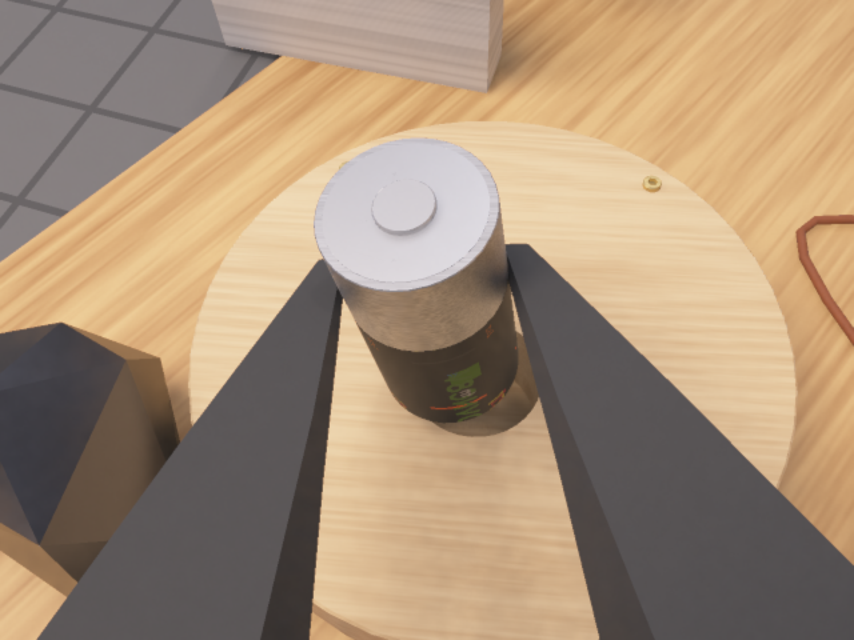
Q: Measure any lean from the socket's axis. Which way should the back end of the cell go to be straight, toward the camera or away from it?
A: Away from the camera, by 3°.

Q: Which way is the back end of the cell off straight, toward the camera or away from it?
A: Toward the camera, by 3°.

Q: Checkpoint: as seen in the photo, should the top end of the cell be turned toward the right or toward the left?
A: right

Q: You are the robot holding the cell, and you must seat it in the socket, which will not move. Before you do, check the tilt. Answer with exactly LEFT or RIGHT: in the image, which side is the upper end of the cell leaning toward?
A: LEFT

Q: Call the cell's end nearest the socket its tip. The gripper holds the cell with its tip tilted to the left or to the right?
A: The tip is tilted to the right.

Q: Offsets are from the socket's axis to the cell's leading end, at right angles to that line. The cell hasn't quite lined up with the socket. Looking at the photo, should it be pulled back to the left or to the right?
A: It should be pulled back to the right.

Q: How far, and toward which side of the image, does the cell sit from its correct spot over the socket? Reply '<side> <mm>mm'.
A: left 6mm

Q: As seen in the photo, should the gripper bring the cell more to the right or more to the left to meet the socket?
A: It should bring it more to the right.
